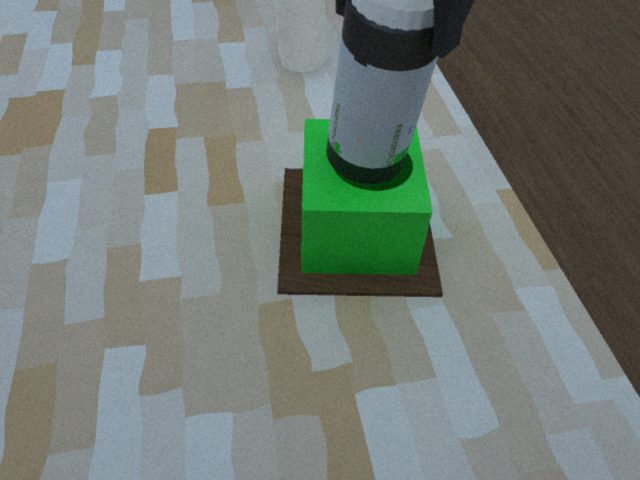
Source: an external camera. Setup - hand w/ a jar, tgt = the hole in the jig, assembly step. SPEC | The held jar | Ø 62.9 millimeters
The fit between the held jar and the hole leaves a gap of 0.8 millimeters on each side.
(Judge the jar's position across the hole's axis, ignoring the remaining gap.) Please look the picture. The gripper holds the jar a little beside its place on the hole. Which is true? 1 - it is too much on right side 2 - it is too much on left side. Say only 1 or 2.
2
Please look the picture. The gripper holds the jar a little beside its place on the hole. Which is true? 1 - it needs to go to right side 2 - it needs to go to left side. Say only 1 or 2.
1
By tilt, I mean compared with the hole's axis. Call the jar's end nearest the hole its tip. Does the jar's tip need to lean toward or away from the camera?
It needs to lean toward the camera.
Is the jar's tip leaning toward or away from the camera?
It's leaning away from the camera.
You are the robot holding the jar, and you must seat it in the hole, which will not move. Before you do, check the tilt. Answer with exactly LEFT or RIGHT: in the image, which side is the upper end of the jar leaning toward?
RIGHT
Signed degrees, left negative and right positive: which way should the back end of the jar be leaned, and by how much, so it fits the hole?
-3.9°
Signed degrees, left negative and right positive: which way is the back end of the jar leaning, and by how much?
+3.9°
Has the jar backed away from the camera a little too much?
Yes
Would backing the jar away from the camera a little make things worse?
Yes
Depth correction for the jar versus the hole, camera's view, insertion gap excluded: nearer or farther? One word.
nearer
